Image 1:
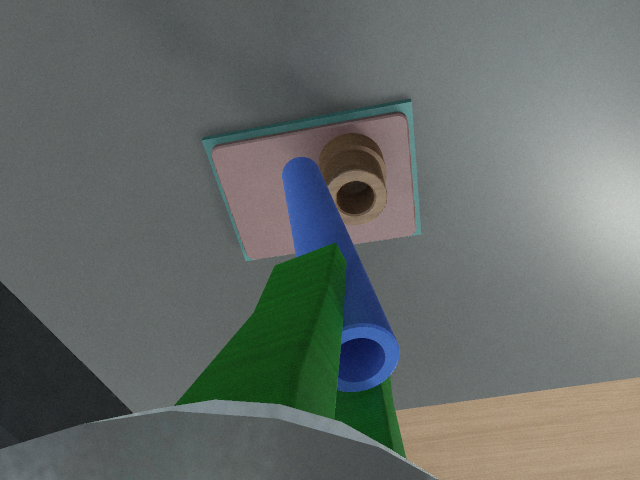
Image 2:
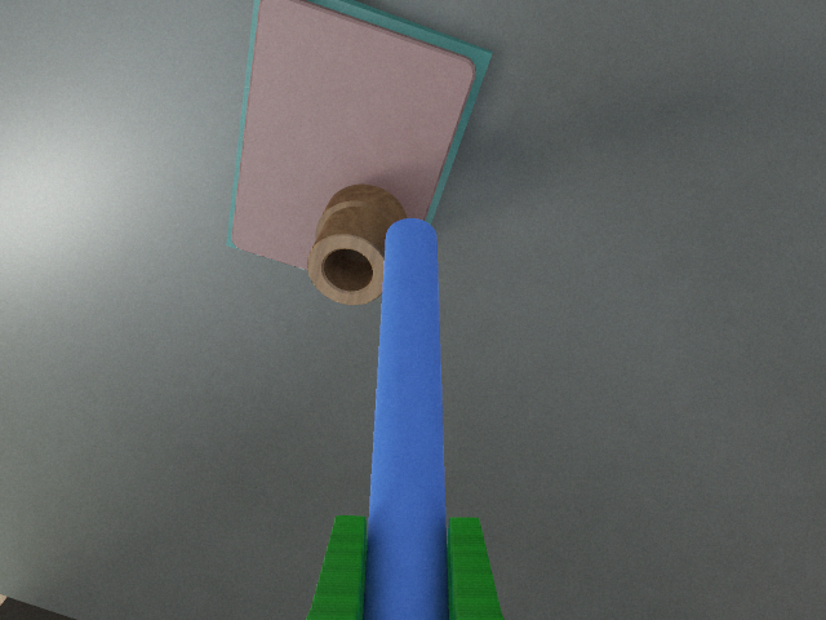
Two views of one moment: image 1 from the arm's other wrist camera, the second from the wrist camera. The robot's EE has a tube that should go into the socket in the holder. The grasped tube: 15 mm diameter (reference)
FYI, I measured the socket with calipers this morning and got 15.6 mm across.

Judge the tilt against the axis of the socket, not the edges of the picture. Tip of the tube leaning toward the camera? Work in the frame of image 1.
No
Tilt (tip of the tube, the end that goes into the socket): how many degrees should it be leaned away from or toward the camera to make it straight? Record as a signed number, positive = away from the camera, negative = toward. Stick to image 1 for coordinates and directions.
-10°
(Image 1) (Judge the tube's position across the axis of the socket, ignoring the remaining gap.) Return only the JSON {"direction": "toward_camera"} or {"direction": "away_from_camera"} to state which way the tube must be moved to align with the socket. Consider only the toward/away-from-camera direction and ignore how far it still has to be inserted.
{"direction": "away_from_camera"}
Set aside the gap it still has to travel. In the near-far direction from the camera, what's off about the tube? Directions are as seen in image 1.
It's too near the camera.
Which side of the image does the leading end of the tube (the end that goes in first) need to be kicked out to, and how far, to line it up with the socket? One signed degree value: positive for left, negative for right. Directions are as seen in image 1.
-8°
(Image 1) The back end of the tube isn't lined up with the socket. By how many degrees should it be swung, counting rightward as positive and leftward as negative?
-8°
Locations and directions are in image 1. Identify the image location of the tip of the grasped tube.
(301, 175)
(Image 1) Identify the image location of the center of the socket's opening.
(355, 198)
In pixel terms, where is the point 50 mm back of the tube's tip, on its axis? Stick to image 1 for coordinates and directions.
(316, 226)
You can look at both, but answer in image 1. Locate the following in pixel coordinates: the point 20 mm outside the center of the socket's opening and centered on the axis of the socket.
(359, 226)
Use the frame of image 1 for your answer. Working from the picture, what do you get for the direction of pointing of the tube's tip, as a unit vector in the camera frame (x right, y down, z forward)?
[-0.13, -0.42, 0.90]
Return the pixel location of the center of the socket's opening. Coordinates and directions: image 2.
(347, 271)
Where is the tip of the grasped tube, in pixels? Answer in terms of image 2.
(411, 238)
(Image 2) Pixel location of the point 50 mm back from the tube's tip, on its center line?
(409, 378)
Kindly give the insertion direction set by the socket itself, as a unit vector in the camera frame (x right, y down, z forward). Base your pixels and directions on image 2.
[0.11, -0.59, 0.80]
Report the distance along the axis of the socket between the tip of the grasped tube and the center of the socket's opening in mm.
1.8 mm
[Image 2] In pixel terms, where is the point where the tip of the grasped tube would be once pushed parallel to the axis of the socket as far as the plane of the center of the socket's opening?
(412, 235)
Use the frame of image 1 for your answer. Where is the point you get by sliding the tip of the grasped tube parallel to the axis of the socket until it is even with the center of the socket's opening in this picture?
(301, 173)
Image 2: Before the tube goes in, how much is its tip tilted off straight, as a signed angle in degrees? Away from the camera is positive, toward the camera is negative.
-9°
